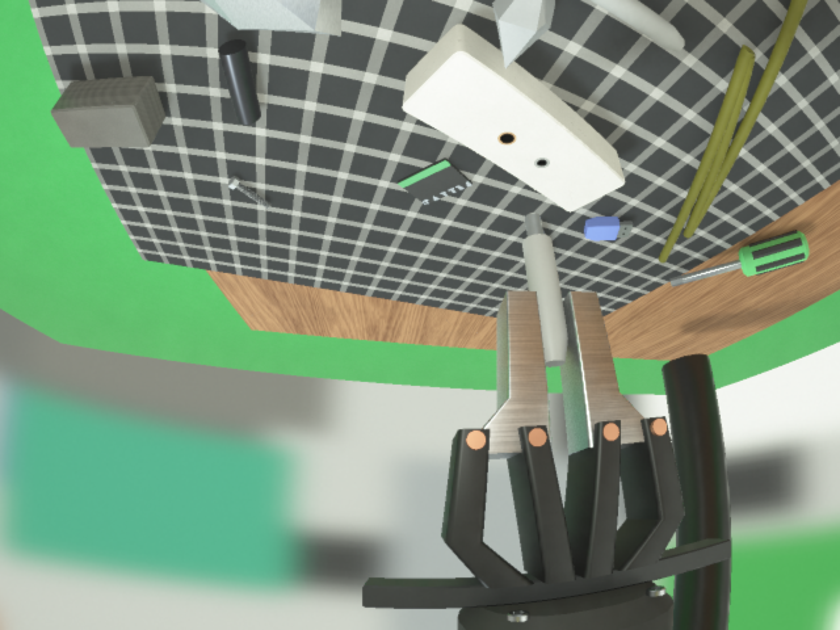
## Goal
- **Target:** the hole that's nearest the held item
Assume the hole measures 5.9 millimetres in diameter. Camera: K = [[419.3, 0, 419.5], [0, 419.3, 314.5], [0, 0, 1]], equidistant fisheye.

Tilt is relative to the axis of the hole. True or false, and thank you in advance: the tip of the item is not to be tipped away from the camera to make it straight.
True
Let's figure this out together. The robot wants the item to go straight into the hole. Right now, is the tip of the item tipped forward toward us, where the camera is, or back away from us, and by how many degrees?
Back away from us, 2.7 degrees.
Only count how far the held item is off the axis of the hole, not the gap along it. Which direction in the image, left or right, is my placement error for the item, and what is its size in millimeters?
Right, 6 mm
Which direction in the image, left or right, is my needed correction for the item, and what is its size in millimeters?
Left, 6 mm
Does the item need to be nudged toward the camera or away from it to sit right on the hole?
Away from it
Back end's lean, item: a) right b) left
a
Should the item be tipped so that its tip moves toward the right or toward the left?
Its tip should move toward the right.
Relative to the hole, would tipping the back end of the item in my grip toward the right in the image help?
No
